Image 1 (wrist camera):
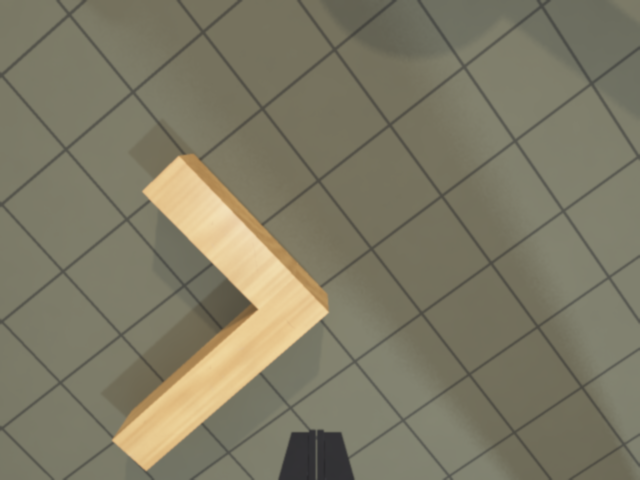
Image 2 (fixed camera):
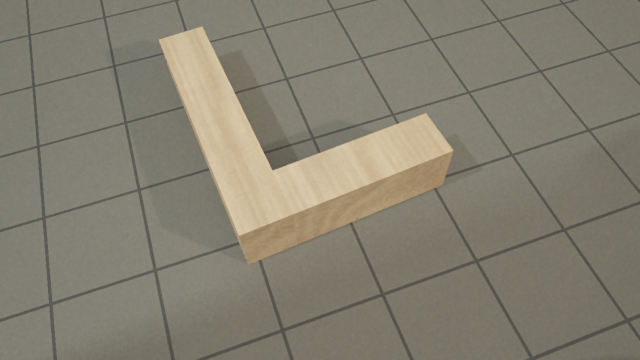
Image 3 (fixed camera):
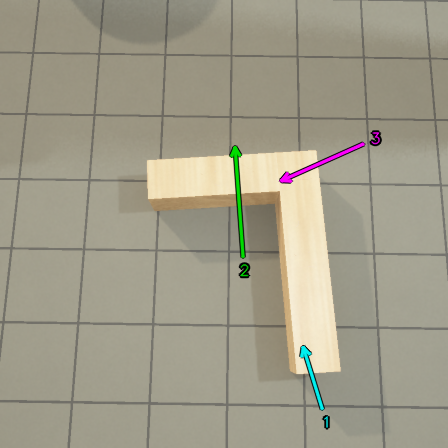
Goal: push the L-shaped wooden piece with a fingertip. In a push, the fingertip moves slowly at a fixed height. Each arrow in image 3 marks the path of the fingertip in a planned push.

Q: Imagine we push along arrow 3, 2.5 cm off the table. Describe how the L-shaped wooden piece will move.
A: It slides, and turns counterclockwise by about 15° (seen from above).

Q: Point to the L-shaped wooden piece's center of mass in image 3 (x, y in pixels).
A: (268, 230)
